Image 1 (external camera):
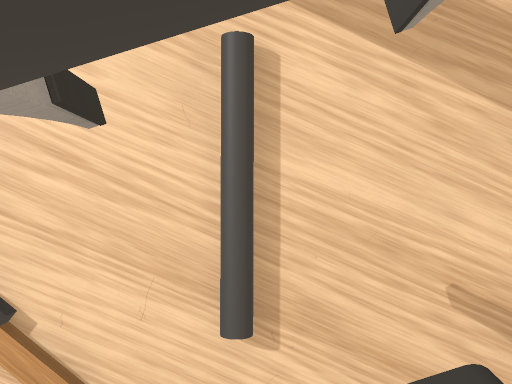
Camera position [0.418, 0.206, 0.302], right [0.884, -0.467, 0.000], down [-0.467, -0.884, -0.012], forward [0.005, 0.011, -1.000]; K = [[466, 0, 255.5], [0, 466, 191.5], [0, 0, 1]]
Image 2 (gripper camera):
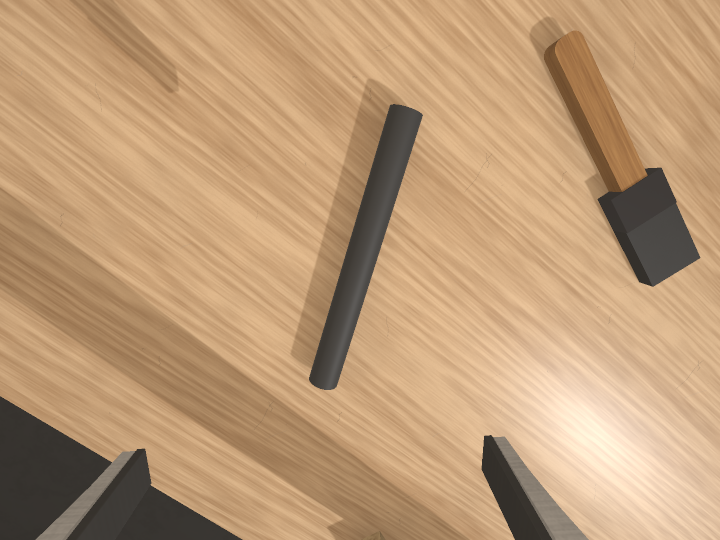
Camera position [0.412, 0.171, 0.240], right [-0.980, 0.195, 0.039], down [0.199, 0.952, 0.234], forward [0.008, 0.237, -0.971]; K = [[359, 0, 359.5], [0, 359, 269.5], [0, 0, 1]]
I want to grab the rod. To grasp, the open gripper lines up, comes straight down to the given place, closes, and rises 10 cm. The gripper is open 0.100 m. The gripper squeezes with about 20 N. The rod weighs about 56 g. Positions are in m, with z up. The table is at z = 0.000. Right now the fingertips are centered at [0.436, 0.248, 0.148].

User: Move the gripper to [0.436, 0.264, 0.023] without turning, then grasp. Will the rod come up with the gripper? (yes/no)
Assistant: no
